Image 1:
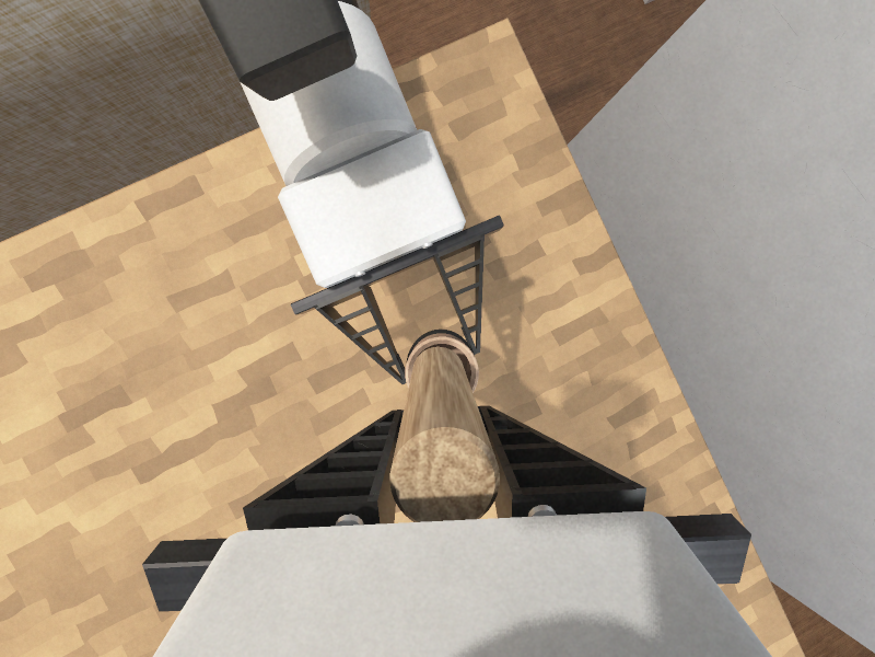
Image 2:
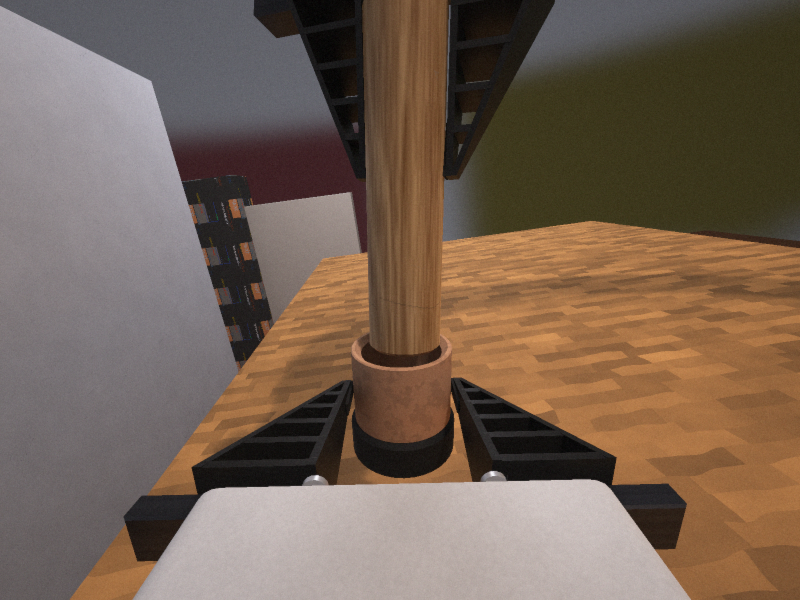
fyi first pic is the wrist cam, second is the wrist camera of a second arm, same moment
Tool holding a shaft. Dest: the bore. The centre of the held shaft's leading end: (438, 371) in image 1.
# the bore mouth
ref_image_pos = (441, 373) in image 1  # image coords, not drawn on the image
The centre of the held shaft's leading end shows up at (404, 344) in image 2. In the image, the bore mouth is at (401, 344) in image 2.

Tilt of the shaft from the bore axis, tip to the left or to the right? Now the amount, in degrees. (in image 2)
left, 1°
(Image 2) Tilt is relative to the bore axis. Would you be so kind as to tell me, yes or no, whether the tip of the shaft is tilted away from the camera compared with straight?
No
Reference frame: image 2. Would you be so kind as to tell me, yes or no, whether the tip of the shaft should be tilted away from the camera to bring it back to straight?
Yes
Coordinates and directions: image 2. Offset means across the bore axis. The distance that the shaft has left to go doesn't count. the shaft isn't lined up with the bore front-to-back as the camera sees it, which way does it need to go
back, away from the camera
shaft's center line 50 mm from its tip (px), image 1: (440, 406)
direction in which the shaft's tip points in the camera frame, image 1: [-0.01, -0.13, 0.99]
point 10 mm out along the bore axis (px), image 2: (400, 317)
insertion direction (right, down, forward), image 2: [0.02, 0.95, 0.31]
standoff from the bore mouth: 1.0 mm
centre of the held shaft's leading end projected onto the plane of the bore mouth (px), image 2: (404, 347)
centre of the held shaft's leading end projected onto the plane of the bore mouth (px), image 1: (438, 370)
